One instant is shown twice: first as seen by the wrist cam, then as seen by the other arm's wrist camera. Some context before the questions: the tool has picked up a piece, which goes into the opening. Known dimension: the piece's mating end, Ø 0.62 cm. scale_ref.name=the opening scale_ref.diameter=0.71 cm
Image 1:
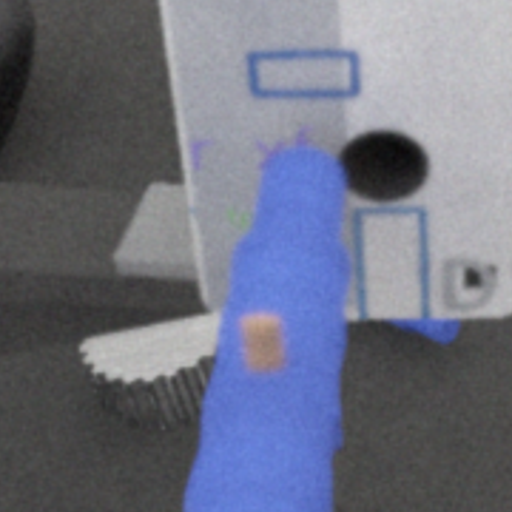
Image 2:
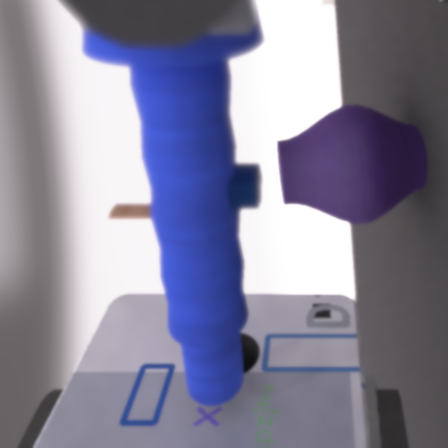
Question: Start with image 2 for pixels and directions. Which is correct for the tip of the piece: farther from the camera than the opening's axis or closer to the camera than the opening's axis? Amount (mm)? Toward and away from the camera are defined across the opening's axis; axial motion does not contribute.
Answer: closer, 5.5 mm
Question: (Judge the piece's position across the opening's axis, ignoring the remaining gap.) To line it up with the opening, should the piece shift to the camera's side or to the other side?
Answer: the other side
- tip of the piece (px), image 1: [304, 178]
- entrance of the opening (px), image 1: [383, 166]
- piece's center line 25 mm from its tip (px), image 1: [267, 445]
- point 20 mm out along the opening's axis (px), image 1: [371, 361]
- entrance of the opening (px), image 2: [231, 354]
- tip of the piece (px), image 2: [215, 382]
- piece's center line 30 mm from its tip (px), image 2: [188, 140]
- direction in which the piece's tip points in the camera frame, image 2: [0.00, 0.91, 0.41]
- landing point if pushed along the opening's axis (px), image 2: [217, 395]
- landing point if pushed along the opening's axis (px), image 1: [306, 160]
